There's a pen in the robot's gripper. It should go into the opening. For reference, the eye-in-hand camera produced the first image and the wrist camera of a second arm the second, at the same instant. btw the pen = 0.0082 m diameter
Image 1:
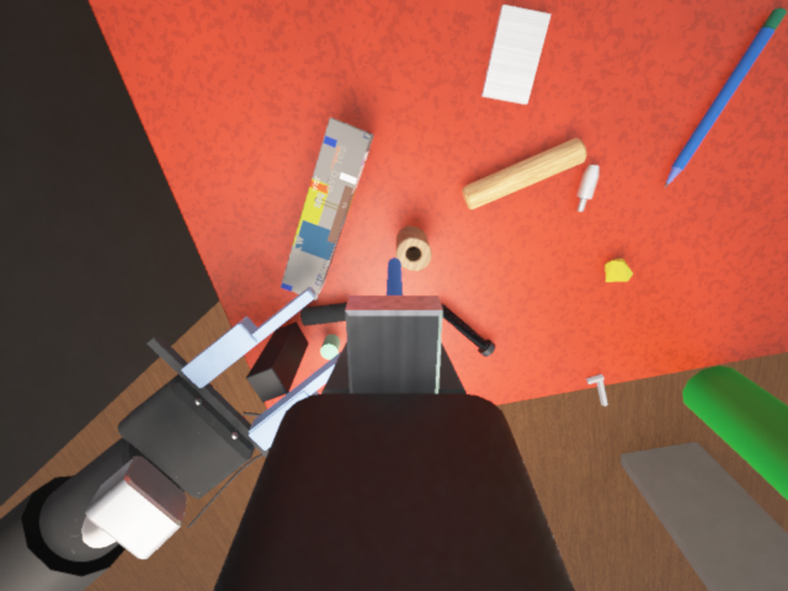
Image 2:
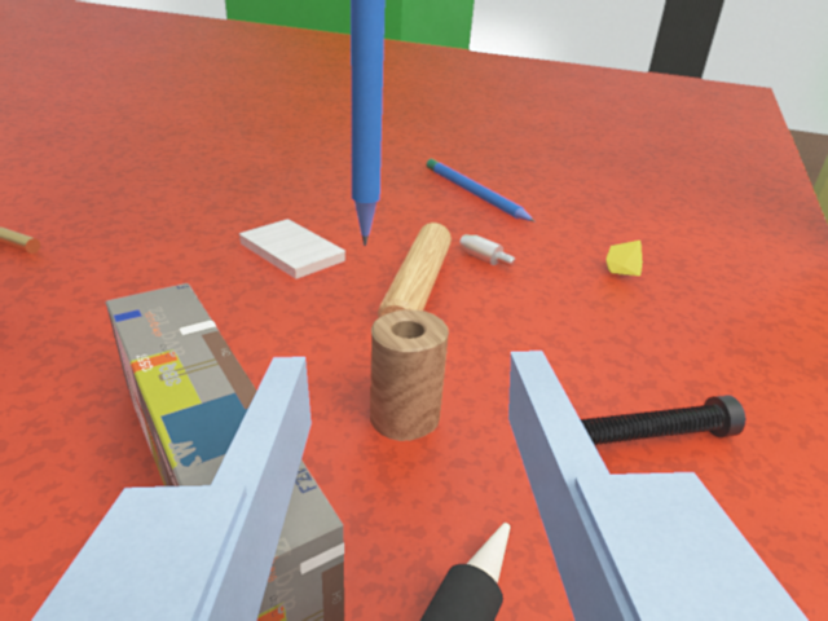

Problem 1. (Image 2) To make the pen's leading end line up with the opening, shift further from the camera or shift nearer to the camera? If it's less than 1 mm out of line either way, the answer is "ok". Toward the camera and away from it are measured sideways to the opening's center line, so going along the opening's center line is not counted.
further

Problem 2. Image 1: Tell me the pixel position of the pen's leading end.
[394, 257]

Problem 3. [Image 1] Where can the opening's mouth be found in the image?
[413, 254]

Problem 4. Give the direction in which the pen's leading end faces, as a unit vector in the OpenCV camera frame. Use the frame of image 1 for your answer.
[0.00, -0.38, 0.92]

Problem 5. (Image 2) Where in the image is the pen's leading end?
[365, 245]

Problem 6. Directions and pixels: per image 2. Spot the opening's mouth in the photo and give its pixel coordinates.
[408, 327]

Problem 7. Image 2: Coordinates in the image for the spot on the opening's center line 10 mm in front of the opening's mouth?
[409, 302]

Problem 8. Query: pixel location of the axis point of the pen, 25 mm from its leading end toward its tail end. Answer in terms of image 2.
[365, 164]

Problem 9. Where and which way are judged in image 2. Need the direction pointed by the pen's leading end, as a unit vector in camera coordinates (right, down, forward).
[-0.05, 0.84, 0.54]

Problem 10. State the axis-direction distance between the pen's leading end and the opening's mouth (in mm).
33.4 mm

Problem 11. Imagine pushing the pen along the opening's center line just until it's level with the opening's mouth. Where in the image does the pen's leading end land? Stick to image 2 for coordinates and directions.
[364, 337]

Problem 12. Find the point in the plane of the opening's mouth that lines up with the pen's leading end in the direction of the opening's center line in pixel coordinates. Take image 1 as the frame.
[394, 243]

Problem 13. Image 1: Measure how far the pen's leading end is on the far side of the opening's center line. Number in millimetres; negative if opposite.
-9.2

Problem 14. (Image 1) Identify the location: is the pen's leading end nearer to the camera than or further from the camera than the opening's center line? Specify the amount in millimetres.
nearer, 9.2 mm
